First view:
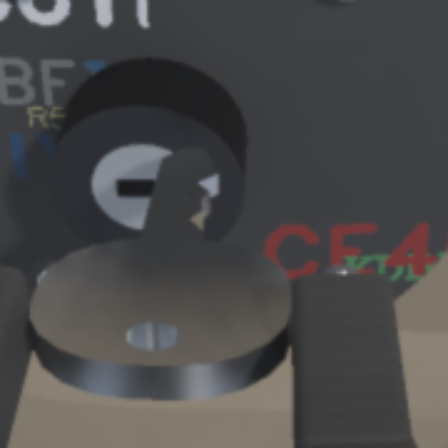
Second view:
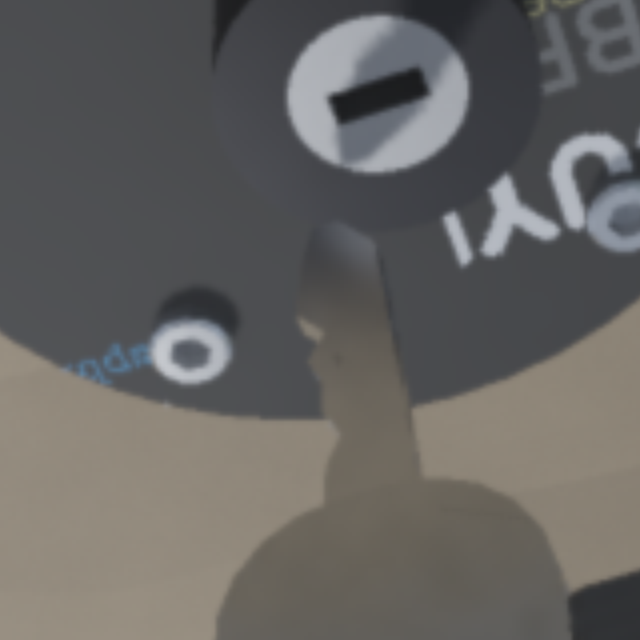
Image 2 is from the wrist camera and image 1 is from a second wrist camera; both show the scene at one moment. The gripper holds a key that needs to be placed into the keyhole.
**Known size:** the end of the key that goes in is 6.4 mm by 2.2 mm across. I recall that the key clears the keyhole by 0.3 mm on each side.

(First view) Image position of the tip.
(194, 156)
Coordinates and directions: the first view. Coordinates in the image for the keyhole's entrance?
(145, 188)
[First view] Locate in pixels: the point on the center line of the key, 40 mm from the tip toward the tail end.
(153, 357)
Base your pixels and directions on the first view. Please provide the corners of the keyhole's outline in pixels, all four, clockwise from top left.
(115, 178), (174, 179), (175, 198), (116, 196)
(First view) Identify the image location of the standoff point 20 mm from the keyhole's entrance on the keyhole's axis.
(125, 302)
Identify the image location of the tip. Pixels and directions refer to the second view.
(330, 234)
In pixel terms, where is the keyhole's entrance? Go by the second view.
(378, 95)
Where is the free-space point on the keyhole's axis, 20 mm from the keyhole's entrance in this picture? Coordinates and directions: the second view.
(401, 268)
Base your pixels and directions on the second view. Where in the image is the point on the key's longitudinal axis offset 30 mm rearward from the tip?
(387, 602)
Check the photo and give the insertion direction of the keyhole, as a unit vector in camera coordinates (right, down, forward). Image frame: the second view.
[-0.02, -0.45, 0.89]
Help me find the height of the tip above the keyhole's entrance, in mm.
4 mm
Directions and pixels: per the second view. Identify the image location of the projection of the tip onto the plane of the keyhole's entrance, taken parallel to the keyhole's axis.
(327, 204)
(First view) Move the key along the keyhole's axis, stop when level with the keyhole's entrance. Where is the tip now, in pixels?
(196, 137)
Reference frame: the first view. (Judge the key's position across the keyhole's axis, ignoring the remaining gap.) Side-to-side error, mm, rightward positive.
5 mm
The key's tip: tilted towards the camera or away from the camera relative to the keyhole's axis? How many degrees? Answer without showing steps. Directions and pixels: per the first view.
away, 11.3°
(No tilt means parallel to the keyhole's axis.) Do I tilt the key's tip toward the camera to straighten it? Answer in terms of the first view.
Yes.
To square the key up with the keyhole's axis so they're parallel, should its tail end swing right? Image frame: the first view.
yes
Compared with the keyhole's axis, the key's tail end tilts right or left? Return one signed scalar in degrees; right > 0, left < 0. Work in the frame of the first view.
-2.2
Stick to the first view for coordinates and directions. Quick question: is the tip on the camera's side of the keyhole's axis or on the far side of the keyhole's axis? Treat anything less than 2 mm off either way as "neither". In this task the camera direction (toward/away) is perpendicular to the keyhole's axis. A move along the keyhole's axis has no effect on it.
camera's side
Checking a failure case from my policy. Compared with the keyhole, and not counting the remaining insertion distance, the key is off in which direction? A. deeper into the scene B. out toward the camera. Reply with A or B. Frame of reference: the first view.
B
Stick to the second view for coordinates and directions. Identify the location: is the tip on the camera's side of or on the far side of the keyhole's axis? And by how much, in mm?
far side, 9 mm
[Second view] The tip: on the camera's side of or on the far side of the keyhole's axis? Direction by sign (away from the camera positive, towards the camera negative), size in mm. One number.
+9
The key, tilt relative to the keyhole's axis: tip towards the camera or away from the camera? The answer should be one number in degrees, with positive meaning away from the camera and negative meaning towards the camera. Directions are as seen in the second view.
-11.1
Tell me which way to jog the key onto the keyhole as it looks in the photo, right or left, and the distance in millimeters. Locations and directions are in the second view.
Right, 4 millimeters
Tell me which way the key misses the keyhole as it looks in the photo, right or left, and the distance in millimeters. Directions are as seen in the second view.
Left, 4 millimeters
